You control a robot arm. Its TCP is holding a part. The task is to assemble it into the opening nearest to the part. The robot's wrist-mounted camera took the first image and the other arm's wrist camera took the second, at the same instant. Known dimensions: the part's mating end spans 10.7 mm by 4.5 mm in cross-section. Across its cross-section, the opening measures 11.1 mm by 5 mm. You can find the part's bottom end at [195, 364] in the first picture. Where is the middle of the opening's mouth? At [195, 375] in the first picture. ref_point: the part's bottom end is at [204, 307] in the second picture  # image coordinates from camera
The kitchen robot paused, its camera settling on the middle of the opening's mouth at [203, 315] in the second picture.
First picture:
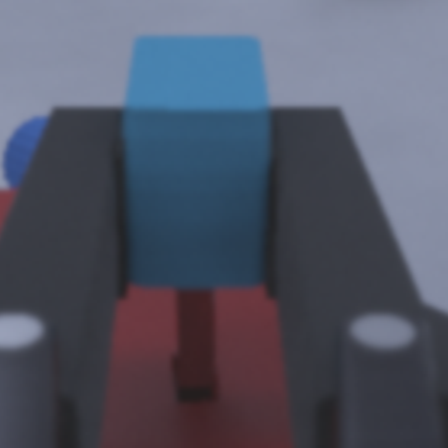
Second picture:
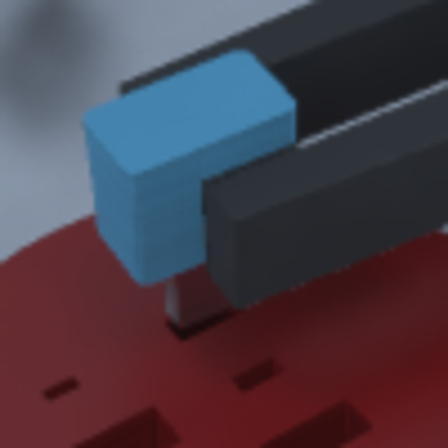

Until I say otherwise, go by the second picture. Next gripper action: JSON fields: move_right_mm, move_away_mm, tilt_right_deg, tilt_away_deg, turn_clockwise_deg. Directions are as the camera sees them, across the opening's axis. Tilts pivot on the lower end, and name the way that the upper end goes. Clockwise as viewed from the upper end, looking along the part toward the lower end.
{"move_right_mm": -0.2, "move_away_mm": -0.1, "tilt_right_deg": 0, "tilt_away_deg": 0, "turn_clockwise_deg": -4}
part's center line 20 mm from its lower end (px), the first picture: [196, 214]
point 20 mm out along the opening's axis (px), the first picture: [195, 226]
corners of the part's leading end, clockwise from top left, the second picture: [168, 311], [226, 286], [239, 303], [181, 328]
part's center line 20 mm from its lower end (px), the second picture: [196, 208]
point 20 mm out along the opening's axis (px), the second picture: [195, 218]
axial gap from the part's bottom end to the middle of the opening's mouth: 1.7 mm
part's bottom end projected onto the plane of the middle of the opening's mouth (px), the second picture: [204, 314]
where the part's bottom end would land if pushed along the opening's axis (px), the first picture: [195, 376]
